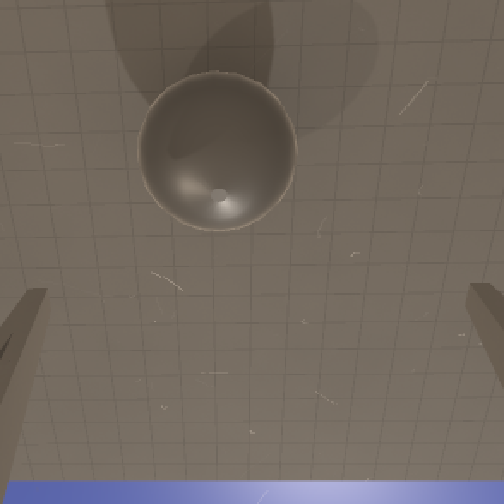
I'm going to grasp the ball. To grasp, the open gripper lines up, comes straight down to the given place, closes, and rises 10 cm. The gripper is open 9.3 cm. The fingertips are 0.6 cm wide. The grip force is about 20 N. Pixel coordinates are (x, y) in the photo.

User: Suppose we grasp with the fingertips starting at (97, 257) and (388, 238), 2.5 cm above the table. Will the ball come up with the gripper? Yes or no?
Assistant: No
